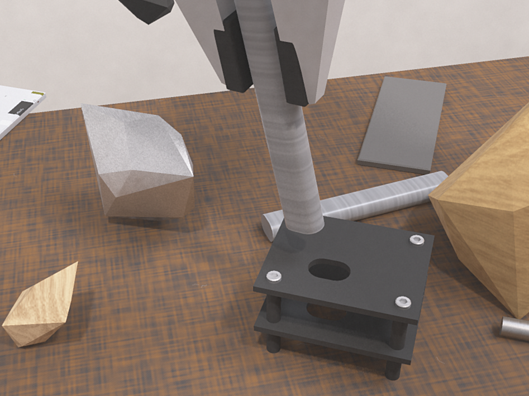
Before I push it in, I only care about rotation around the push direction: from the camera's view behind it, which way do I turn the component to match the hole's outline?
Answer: Counterclockwise

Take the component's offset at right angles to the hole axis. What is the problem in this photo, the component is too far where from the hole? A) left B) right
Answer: A

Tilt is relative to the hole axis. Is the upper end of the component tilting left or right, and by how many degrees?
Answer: Left, 11 degrees

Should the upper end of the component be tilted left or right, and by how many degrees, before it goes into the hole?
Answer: Right, 11 degrees

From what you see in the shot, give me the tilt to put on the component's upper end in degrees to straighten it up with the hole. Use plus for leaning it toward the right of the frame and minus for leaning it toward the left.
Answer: 11°

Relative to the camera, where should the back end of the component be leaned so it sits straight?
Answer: Toward the camera

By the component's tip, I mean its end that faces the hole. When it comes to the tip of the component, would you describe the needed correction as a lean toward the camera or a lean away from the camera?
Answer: Away

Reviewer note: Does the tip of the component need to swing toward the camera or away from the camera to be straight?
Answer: The tip needs to swing 2° away from the camera.

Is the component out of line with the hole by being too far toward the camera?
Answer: No

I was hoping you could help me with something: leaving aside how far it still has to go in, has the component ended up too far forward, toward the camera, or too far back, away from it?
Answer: back
